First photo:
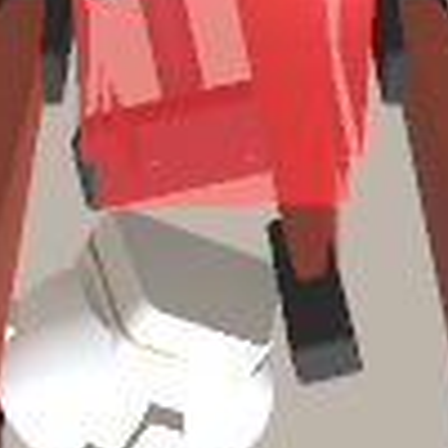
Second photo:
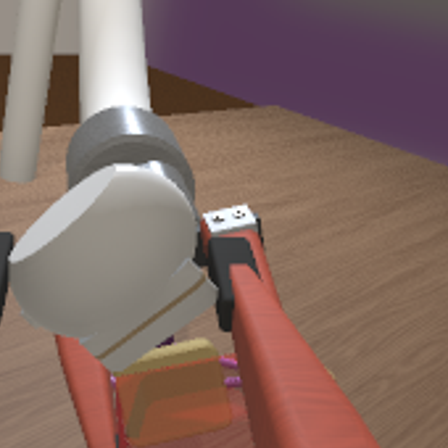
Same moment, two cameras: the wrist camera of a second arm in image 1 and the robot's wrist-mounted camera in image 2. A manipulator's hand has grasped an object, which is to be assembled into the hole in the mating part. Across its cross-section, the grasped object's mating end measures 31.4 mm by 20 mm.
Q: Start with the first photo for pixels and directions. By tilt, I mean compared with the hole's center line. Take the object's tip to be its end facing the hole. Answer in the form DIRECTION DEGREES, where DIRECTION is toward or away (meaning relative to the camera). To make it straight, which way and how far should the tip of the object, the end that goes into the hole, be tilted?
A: toward 4

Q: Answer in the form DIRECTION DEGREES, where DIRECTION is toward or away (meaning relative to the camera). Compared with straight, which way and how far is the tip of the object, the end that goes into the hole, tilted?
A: away 4

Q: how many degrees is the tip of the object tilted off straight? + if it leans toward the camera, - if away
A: -4°

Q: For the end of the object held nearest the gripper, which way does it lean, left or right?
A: left

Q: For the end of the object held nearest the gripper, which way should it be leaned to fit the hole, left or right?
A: right

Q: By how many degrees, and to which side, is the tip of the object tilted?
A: 30° to the right

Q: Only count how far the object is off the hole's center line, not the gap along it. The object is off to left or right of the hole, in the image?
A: Left

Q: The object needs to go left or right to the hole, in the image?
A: Right

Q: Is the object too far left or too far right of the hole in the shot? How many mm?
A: Left, 1.9 mm

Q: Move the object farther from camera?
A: Yes
